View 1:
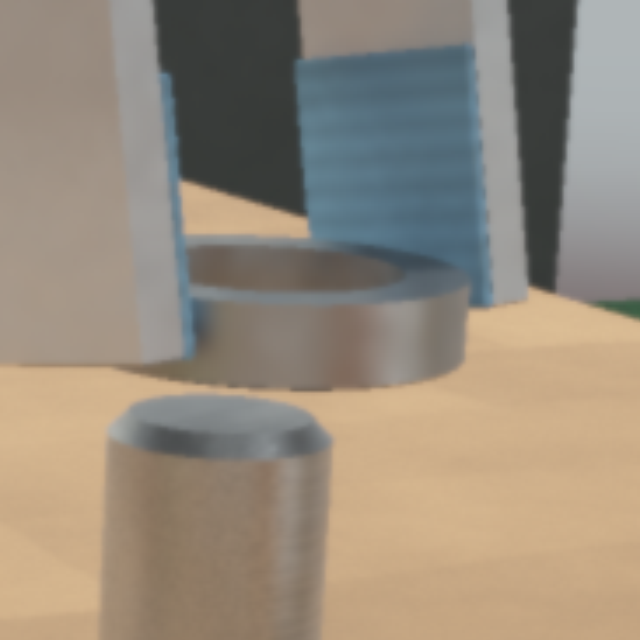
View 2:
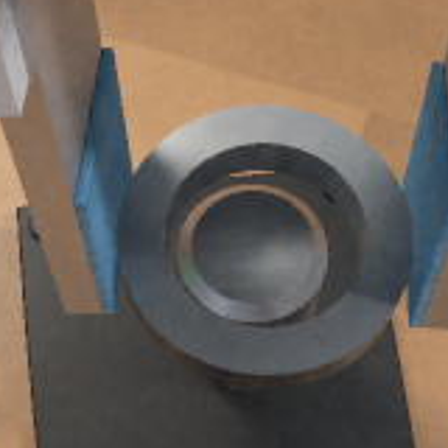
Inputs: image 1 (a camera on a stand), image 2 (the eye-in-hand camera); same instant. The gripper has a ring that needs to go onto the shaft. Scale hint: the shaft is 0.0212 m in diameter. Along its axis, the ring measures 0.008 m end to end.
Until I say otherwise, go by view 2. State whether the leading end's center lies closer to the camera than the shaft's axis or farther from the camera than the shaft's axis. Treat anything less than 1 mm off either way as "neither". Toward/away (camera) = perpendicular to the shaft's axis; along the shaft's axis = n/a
closer
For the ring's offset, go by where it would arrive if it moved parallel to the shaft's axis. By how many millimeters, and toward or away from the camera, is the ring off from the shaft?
4.0 mm toward the camera.
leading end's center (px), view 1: (264,349)
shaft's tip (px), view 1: (220,413)
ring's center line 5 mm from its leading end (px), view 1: (267,296)
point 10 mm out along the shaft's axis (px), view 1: (226,307)
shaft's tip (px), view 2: (253,245)
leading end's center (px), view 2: (263,254)
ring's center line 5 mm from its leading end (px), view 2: (265,239)
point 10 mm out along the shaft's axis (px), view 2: (255,215)
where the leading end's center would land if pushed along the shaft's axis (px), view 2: (261,272)
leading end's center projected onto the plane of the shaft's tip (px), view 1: (261,419)
